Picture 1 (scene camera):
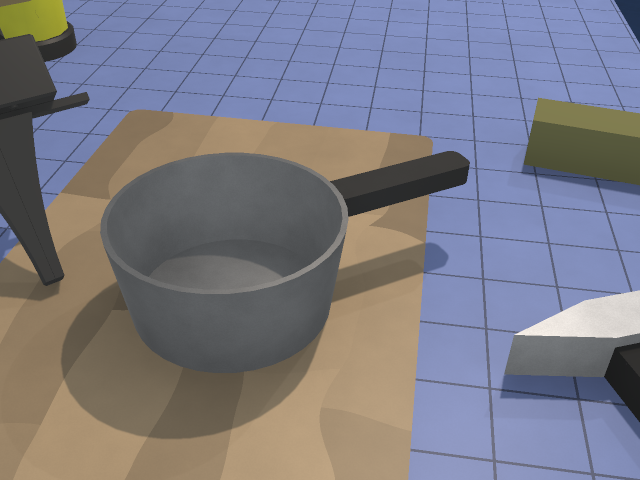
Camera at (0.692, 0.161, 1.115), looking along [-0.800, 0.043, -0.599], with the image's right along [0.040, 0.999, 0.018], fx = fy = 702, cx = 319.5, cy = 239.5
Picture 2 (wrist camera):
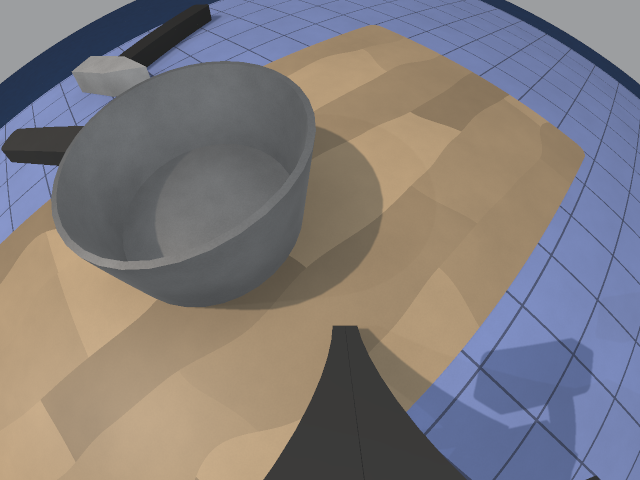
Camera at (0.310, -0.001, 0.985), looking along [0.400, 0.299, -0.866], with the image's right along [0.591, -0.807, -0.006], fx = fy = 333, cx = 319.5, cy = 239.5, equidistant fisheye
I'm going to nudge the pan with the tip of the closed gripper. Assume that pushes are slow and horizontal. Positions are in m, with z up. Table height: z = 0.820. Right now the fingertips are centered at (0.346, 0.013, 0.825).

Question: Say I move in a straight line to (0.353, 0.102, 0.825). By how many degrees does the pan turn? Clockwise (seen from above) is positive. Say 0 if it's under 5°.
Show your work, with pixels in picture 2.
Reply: The push goes from (344, 336) to (221, 234).
In picture 2, it goes mostly left.
The center of mass is at (185, 187). Projected to the push's height, it's at (196, 207).
The push's line passes through the center of mass.
Pushing left, through the center of mass, slides it with almost no turn.
Answer: 0

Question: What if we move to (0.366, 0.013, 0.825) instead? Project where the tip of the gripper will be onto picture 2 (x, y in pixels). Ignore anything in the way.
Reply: (366, 305)

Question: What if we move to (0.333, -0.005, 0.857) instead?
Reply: (367, 371)

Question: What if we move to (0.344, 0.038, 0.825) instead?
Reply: (298, 312)
